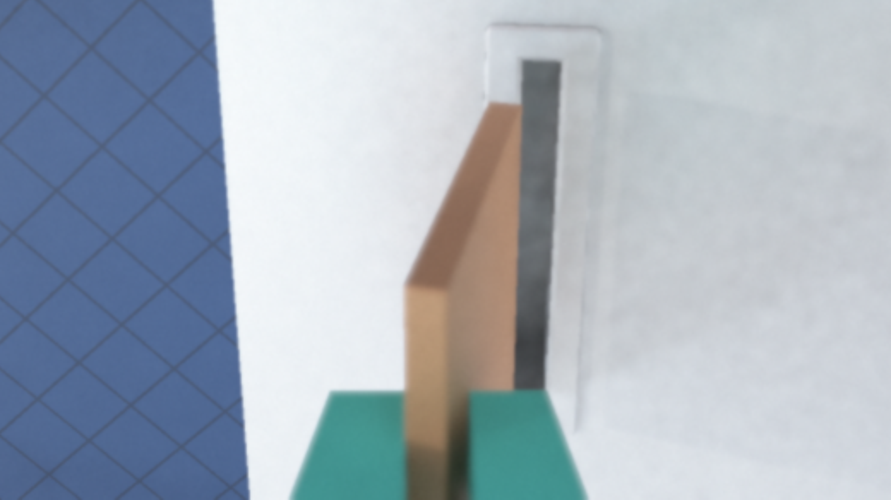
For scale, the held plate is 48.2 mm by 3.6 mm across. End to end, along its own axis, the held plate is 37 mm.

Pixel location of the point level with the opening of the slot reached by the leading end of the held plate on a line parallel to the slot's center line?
(503, 252)
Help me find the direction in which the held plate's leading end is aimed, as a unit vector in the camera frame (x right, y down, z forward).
[0.23, -0.35, 0.91]
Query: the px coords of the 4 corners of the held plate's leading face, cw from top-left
(489, 100), (521, 103), (511, 457), (483, 452)
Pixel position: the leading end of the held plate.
(501, 290)
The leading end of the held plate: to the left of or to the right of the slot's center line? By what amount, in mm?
3.8 mm left
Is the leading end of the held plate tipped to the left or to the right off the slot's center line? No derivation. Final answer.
Right
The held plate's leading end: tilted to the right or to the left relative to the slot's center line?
Right
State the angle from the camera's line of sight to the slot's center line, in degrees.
32
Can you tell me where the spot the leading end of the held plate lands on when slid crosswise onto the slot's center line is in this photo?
(534, 285)
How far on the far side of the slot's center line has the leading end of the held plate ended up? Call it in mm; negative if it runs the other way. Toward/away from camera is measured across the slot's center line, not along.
0.9
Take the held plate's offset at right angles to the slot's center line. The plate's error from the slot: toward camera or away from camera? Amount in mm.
Away from camera, 0.9 mm.
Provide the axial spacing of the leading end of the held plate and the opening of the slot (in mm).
8.2
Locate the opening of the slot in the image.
(534, 247)
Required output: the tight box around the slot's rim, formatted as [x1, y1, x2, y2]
[510, 62, 562, 410]
